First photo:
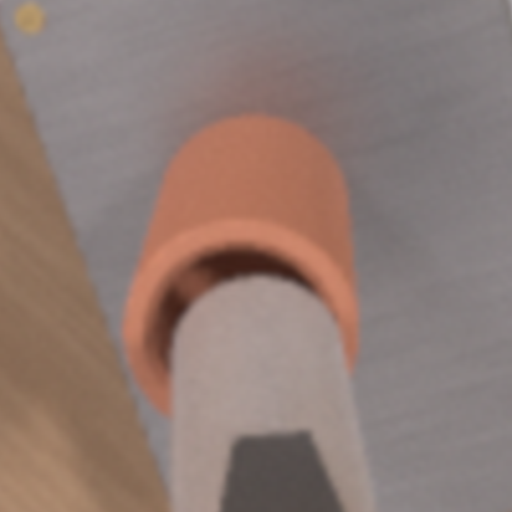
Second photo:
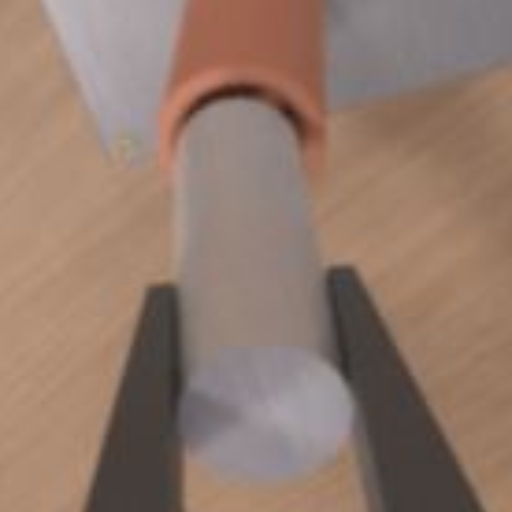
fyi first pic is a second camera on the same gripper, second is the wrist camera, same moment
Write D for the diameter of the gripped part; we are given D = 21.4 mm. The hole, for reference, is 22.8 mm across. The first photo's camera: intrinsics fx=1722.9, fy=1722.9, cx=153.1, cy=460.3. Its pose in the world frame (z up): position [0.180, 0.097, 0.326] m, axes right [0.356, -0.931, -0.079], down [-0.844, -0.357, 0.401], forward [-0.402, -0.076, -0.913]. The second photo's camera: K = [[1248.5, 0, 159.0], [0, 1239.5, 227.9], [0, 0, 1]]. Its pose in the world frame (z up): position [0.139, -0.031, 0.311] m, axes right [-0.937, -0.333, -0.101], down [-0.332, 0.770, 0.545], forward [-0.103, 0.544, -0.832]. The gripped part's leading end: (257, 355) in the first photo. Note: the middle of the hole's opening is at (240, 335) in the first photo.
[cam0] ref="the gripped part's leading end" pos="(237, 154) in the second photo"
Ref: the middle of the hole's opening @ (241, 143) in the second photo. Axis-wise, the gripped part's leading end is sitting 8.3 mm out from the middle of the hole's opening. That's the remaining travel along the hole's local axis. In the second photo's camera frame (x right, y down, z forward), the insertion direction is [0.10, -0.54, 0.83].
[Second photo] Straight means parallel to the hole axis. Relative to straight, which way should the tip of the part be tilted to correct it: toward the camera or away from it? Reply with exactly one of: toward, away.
toward

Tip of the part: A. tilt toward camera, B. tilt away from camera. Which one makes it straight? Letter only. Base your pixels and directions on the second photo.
A

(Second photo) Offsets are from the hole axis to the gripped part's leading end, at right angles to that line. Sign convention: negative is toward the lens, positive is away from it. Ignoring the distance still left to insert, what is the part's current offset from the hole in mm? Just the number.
-2.3

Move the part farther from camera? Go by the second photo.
Yes
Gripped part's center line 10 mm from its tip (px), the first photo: (260, 391)
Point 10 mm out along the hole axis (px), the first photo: (238, 362)
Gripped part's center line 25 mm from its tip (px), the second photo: (244, 223)
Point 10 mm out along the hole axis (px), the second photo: (238, 171)
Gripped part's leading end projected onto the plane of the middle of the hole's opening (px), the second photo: (239, 132)
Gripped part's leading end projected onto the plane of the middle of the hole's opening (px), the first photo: (258, 333)

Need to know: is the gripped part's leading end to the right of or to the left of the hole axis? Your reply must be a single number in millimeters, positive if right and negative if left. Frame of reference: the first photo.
2.3

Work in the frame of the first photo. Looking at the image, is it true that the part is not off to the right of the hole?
No

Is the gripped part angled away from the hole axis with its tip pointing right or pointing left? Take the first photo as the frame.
Left
